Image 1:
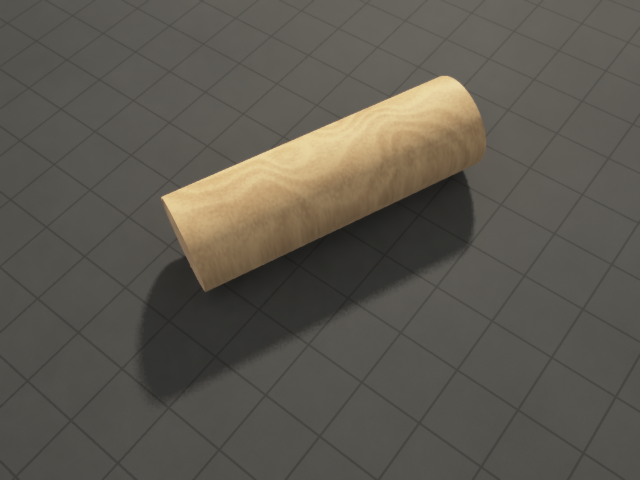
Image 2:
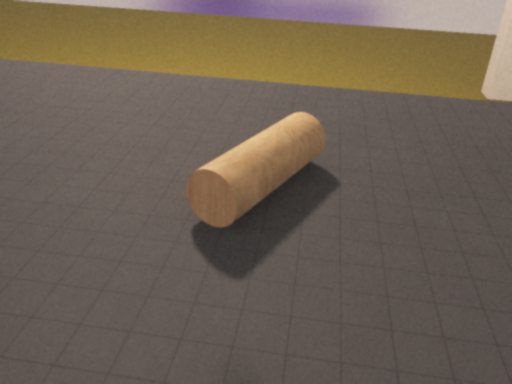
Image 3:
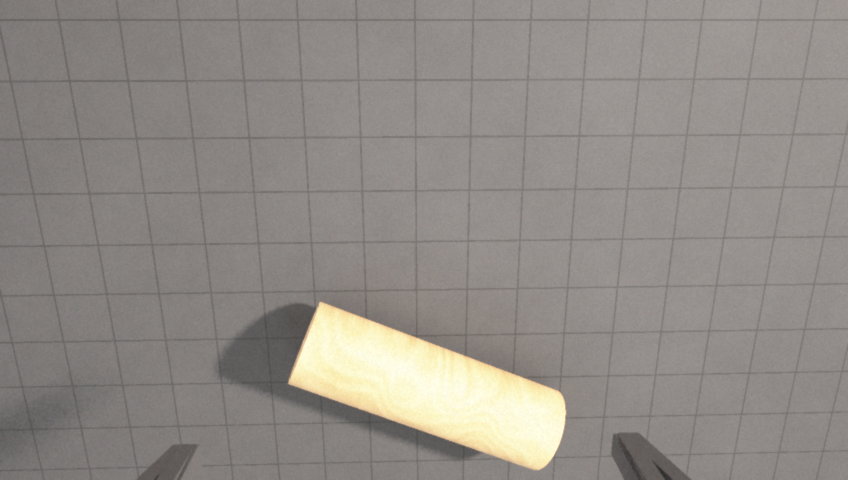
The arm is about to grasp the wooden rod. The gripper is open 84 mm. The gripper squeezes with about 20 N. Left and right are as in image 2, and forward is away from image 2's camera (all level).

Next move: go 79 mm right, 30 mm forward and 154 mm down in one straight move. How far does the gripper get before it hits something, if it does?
About 142 mm
